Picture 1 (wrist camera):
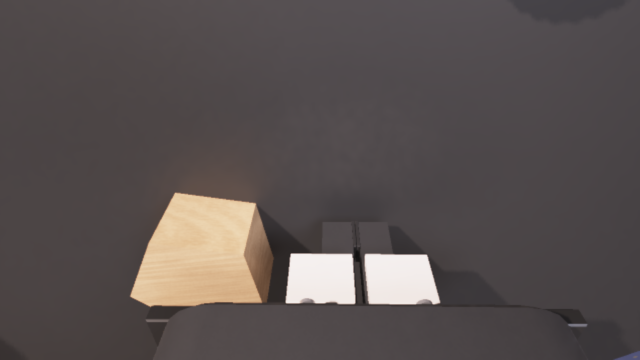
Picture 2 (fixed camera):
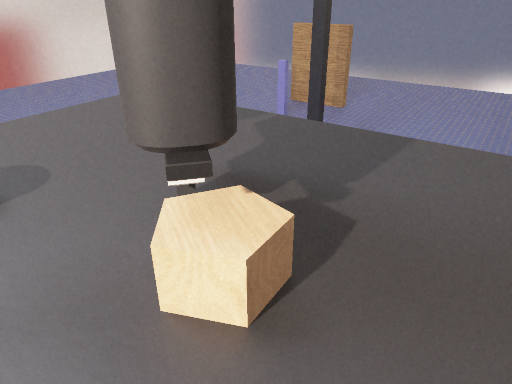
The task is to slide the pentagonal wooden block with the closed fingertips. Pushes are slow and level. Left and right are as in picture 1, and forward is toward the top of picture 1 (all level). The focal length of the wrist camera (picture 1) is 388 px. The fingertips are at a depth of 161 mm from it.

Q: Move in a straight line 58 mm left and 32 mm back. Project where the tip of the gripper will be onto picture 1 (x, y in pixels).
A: [227, 278]

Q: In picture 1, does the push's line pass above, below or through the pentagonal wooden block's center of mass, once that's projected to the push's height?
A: Below it

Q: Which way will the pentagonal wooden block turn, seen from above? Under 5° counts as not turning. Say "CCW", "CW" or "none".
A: CW
